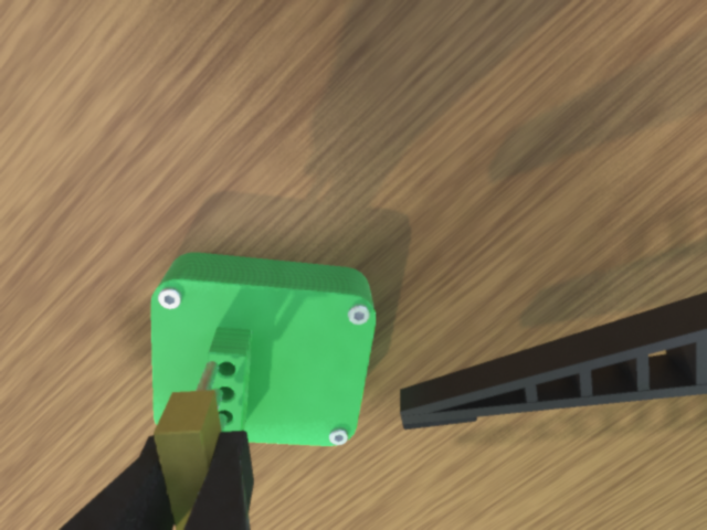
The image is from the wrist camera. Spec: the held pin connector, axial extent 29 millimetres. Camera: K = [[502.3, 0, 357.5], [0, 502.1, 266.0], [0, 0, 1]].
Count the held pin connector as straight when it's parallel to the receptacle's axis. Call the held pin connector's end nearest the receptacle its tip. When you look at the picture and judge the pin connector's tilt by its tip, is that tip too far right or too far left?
The tip is too far right.

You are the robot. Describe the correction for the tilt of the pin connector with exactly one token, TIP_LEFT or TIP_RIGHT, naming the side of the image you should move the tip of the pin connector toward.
TIP_LEFT

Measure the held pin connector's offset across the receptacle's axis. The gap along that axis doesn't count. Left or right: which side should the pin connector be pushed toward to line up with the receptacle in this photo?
right

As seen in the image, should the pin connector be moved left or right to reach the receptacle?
Right

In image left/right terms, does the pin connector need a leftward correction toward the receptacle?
No

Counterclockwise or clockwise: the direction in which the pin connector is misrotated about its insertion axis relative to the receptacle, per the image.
counterclockwise

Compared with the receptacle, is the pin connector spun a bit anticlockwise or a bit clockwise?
anticlockwise

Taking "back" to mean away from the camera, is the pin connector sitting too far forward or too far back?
too far forward

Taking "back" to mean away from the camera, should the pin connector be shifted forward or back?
back
